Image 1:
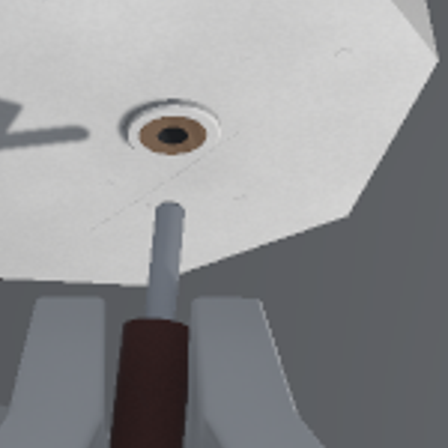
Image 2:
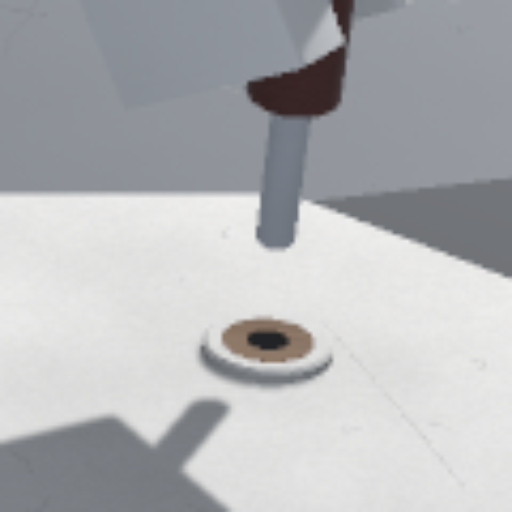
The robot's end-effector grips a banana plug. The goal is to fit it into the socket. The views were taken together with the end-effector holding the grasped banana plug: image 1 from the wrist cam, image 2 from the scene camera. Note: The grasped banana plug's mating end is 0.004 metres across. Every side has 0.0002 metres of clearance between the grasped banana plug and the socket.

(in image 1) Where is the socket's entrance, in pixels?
(172, 135)
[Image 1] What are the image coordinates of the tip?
(170, 205)
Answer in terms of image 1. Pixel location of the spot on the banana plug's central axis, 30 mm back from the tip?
(149, 418)
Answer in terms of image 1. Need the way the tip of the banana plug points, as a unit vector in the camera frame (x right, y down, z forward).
[0.11, -0.95, 0.28]
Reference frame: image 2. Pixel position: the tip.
(274, 242)
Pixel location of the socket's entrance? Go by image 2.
(268, 340)
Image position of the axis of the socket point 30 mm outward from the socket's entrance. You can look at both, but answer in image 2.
(287, 72)
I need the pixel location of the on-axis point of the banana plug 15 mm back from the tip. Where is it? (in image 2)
(290, 118)
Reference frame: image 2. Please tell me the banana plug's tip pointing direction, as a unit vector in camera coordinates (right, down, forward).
[-0.09, 0.80, 0.60]
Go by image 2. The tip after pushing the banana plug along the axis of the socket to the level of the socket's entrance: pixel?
(267, 343)
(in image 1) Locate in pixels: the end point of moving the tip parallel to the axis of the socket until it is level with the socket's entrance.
(168, 136)
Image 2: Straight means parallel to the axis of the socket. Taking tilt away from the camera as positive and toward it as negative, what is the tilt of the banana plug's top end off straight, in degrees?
-8°
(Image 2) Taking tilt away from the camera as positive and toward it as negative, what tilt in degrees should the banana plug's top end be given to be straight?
+8°
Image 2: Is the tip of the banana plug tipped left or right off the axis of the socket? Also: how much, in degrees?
left, 2 degrees
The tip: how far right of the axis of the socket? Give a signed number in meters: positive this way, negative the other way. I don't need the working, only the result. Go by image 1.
-0.001
